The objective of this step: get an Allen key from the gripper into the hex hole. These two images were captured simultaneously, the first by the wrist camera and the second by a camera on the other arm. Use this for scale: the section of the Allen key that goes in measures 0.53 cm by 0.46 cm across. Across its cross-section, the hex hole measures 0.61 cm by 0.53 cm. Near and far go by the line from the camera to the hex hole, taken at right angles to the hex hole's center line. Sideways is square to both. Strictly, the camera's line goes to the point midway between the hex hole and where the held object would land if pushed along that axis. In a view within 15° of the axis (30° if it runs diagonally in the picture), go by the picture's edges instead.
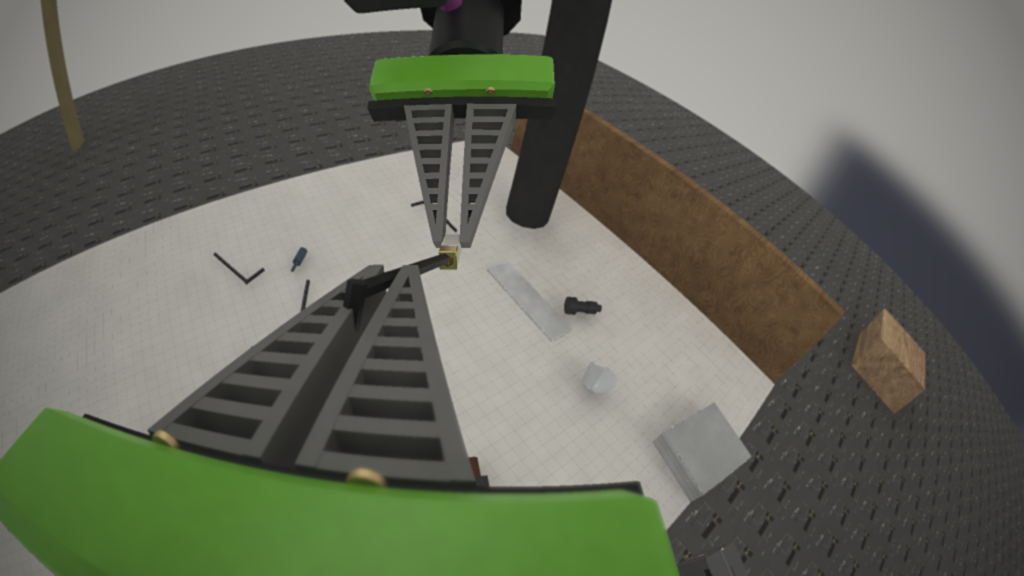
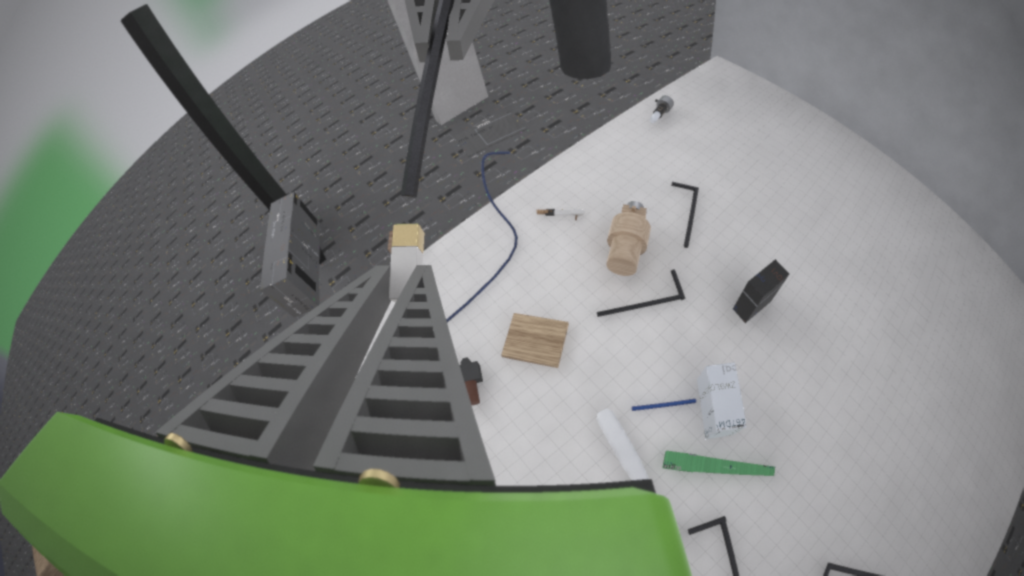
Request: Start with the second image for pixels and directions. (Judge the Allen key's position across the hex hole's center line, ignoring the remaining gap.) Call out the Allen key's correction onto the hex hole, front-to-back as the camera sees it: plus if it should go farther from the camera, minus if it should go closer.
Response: +5 mm

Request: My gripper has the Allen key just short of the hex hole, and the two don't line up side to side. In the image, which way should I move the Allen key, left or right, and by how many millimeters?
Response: Right, 1 mm

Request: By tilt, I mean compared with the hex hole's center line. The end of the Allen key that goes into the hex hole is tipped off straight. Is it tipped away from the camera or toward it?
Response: away

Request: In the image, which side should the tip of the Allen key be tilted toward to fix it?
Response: Right

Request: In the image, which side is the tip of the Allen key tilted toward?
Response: Left
